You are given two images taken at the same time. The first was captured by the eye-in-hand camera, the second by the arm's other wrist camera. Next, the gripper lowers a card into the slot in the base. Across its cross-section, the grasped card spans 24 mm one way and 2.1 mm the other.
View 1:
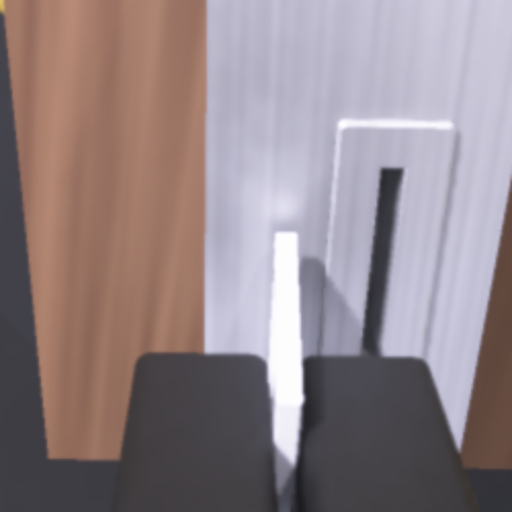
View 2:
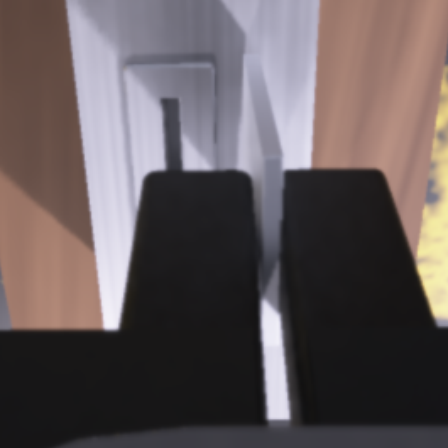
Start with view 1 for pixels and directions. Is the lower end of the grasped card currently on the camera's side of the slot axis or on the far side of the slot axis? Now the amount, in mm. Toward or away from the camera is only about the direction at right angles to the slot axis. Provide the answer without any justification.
4.0 mm to the far side
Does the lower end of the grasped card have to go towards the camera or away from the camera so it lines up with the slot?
Towards
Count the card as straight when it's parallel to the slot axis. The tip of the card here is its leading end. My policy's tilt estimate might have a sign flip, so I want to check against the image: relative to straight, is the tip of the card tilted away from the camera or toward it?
The tip is tilted toward the camera.
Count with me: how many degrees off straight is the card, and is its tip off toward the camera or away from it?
2 degrees, toward the camera.
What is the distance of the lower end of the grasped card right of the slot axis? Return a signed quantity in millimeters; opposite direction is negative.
-12.4
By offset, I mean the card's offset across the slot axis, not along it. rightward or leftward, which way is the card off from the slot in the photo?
leftward
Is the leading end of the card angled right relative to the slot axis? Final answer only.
Yes
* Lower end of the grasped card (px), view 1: [280, 325]
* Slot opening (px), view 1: [380, 272]
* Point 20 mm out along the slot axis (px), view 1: [406, 362]
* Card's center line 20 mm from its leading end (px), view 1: [281, 428]
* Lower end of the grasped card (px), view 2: [250, 135]
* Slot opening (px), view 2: [173, 175]
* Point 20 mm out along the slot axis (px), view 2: [166, 254]
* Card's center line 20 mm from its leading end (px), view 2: [261, 203]
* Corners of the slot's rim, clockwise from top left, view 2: [160, 98], [179, 98], [185, 243], [168, 243]
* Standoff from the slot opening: 0.7 mm
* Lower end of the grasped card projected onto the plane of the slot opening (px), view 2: [250, 133]
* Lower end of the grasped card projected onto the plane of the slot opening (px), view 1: [280, 322]
